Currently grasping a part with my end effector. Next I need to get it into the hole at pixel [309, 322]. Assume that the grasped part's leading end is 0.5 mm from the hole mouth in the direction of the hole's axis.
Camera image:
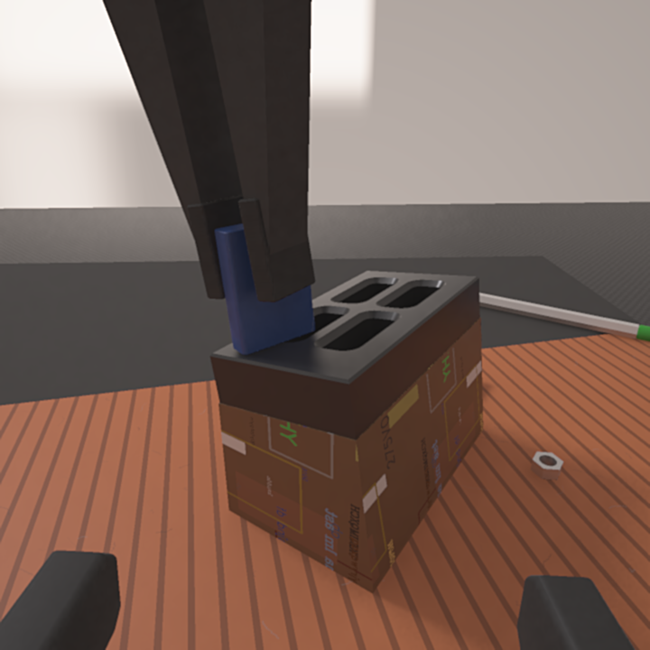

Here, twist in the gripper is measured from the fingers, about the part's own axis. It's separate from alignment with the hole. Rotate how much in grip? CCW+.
+19.0°
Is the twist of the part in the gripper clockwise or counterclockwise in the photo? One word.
clockwise
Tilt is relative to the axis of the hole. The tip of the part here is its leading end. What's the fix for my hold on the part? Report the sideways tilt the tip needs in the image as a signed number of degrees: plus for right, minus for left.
1.9°
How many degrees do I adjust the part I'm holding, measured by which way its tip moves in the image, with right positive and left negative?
1.9°
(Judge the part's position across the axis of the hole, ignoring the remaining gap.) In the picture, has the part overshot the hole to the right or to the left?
It has overshot to the left.
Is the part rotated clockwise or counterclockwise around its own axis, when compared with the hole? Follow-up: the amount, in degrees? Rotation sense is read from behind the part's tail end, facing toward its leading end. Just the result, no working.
19.0 degrees clockwise
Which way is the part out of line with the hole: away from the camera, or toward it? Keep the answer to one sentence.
It is out of line toward the camera.
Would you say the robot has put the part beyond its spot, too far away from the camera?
No
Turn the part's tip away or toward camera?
toward
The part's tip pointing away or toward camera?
away
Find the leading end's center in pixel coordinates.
(275, 339)
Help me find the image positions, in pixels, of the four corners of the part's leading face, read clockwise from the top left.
(231, 348), (302, 323), (316, 330), (244, 356)
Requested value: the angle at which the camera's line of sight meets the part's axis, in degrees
67.3
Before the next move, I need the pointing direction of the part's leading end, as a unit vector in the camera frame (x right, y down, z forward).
[0.08, 0.93, 0.36]
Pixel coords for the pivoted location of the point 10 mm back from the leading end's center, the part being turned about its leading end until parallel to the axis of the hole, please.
(270, 308)
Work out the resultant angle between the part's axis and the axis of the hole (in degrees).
2.7
